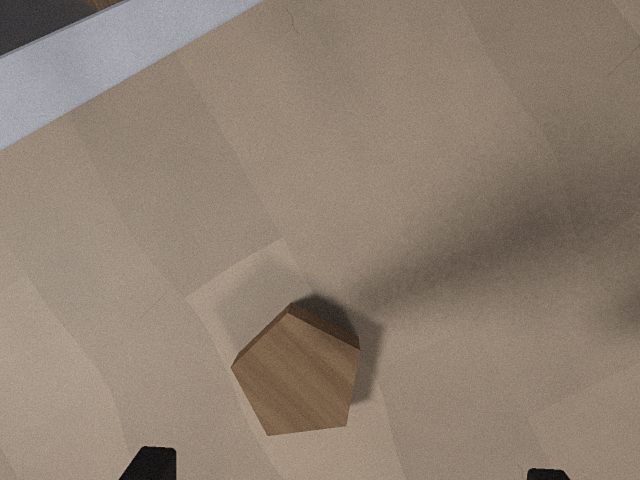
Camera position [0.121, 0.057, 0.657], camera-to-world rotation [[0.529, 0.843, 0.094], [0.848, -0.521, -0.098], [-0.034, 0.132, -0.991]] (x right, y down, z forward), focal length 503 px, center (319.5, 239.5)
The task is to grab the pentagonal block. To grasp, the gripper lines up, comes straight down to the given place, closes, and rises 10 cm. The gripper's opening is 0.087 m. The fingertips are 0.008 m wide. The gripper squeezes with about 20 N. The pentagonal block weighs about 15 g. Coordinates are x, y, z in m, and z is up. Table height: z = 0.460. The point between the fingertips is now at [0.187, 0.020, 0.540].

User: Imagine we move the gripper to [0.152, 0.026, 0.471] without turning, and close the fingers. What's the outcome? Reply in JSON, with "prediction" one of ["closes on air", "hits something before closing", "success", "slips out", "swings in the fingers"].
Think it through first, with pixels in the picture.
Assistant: Open fingertips: [196, 281] and [426, 292]
Their height above the table: 0.011 m
Way in: clear.
Between the pads: nothing. They close 0.005 m to the side of it.
Answer: {"prediction": "closes on air"}
